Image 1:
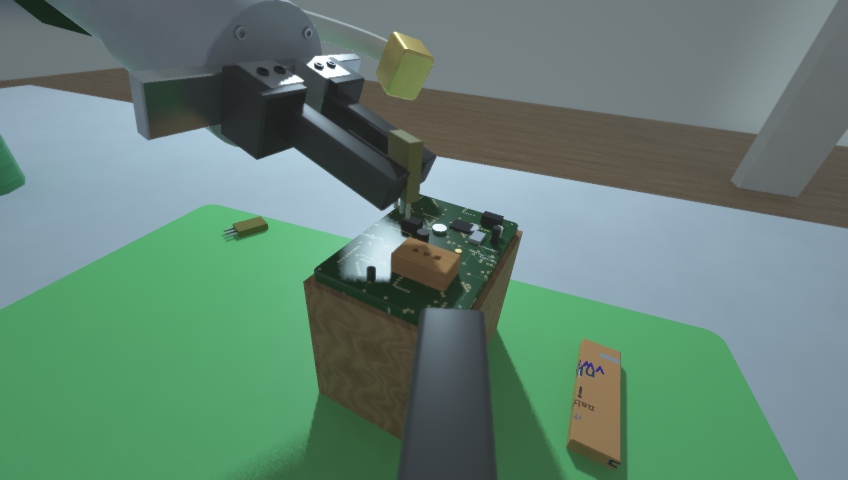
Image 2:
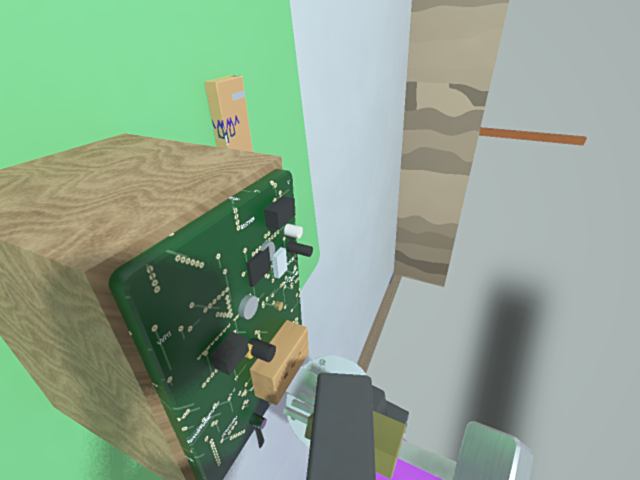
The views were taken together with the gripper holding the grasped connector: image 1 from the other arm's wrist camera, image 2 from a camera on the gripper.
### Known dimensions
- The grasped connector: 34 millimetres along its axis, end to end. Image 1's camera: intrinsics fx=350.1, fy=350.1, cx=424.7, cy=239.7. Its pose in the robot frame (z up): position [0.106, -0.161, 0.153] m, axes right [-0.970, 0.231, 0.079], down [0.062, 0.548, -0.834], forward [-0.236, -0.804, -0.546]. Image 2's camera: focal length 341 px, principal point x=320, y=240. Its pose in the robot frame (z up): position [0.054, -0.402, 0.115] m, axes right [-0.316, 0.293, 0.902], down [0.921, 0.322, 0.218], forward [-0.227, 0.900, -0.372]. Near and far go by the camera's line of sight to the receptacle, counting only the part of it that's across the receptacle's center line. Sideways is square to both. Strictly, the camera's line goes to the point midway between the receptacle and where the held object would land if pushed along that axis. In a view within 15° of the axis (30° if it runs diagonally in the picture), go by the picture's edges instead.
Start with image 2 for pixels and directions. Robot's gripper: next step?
Turn the grasped connector 29.3° counterclockwise, as seen from its back end. Shift the grasped connector 10.8 mm toward the top of the picture and 16.1 mm to the far side. Then push it straight in.

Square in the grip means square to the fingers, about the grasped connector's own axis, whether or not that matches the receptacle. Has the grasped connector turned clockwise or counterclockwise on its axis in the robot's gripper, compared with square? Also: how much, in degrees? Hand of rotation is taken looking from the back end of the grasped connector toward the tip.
29.3° clockwise

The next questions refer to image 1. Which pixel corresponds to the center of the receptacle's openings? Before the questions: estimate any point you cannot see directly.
x=426, y=253

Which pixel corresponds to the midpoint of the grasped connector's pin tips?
x=401, y=212

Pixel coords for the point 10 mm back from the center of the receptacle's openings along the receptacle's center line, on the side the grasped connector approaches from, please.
x=428, y=233

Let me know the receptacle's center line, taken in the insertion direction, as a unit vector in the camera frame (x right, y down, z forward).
[-0.08, 0.83, 0.55]

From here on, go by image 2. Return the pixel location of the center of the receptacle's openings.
x=293, y=365

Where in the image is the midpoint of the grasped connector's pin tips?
x=292, y=401

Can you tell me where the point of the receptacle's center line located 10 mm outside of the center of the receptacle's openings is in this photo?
x=317, y=374

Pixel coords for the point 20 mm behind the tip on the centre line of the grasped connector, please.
x=352, y=429

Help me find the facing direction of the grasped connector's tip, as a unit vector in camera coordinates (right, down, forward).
[-0.90, -0.22, 0.37]

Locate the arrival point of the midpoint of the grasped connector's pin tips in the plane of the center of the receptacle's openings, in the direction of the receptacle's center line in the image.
x=265, y=389

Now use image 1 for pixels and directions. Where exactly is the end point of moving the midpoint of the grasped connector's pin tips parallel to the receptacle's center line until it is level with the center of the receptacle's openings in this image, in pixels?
x=400, y=232
